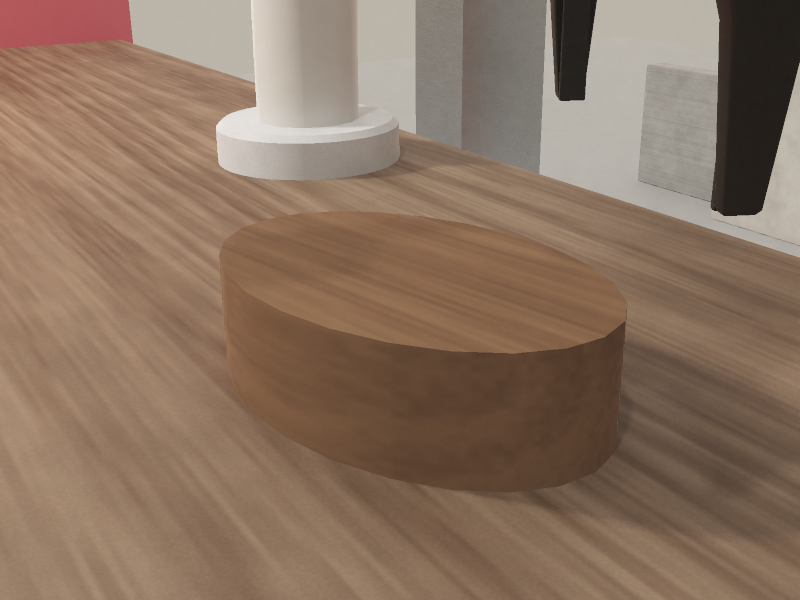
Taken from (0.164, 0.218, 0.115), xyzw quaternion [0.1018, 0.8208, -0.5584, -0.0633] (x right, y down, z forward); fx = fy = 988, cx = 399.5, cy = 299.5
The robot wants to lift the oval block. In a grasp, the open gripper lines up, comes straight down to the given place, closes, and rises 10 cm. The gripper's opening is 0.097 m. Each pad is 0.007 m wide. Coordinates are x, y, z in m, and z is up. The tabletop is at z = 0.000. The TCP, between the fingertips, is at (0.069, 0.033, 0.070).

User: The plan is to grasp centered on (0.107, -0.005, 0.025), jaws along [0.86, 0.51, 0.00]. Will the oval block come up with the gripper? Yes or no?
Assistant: Yes
